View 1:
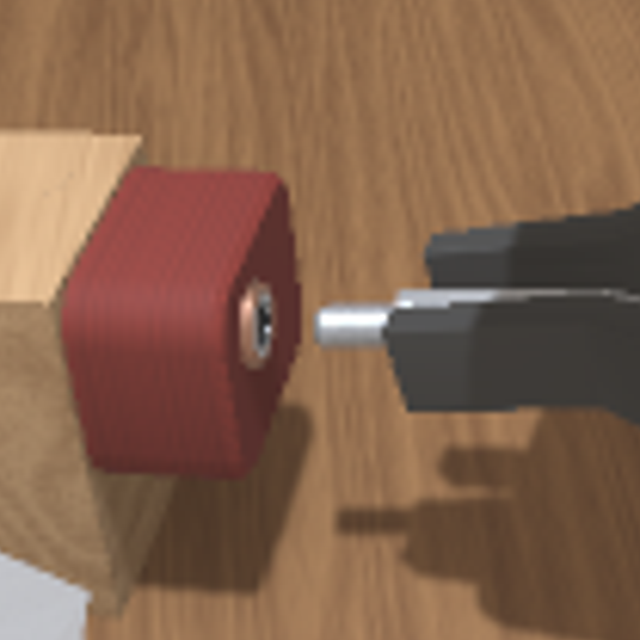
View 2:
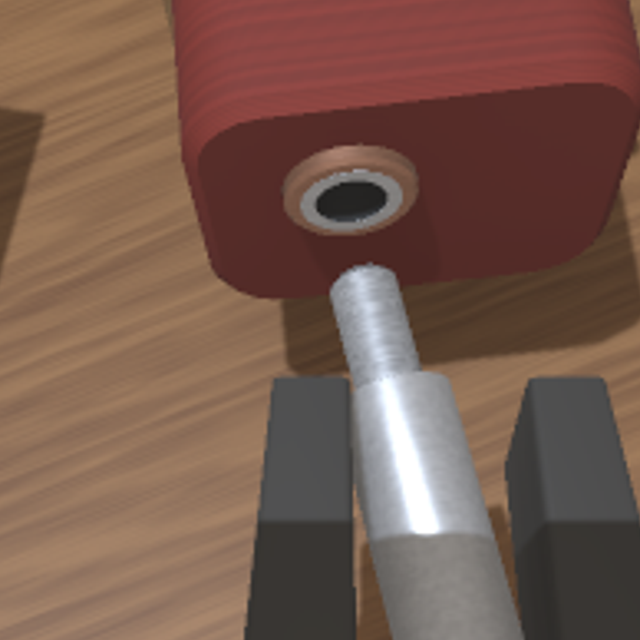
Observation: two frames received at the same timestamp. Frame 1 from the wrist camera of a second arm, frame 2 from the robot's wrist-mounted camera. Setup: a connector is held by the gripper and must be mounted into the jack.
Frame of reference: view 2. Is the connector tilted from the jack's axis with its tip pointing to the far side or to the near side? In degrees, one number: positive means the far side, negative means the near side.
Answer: -1
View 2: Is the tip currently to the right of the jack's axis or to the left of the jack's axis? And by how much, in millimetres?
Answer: 0.0 mm
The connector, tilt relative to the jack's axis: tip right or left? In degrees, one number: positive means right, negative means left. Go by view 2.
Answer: -7
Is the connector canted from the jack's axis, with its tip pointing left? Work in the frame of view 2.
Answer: Yes
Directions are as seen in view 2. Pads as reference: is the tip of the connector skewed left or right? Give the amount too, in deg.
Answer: Left, 13 degrees
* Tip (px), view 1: (315, 327)
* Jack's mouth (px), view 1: (263, 325)
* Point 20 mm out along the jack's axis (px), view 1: (412, 332)
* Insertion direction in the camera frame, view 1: [-1.00, -0.06, 0.03]
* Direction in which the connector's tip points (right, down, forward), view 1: [-1.00, 0.01, -0.09]
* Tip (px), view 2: (360, 277)
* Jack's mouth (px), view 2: (351, 201)
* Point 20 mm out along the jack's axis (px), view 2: (377, 423)
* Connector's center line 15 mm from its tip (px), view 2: (405, 445)
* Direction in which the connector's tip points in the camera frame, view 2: [-0.22, -0.93, 0.31]
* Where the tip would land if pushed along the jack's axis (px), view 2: (351, 201)
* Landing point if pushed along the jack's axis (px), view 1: (263, 324)
